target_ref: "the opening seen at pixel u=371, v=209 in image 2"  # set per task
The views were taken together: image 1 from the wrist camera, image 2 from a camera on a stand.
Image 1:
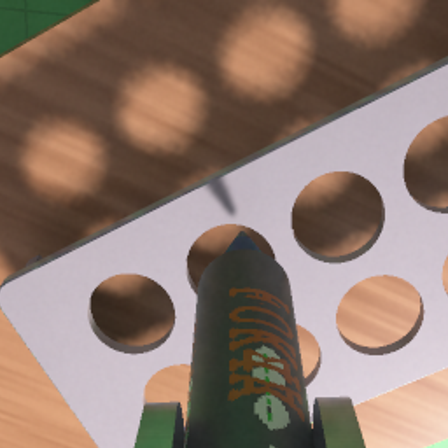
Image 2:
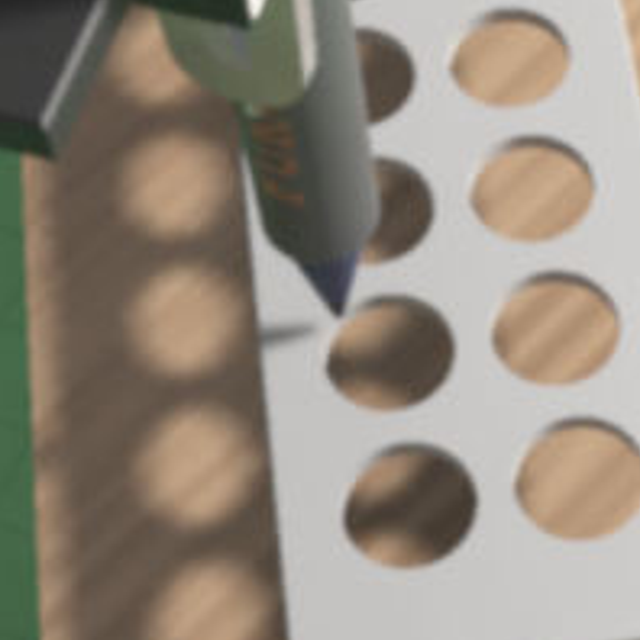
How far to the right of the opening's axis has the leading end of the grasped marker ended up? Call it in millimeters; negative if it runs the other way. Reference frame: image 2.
-6.8

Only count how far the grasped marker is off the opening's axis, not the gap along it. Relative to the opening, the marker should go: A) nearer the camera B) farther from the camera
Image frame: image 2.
B

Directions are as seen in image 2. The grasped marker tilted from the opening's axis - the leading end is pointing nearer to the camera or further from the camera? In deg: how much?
0 deg
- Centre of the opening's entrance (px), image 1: x=337, y=218
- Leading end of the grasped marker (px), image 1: x=242, y=234
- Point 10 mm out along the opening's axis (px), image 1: x=343, y=236
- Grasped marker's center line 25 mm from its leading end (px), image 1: x=244, y=286
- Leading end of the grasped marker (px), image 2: x=338, y=313
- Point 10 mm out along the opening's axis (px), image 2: x=366, y=173
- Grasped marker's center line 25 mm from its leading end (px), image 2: x=322, y=224
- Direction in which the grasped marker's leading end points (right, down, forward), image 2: [-0.06, 0.54, 0.84]
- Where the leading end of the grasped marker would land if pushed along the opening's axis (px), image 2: x=340, y=323
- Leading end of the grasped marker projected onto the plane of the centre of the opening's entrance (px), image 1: x=242, y=229
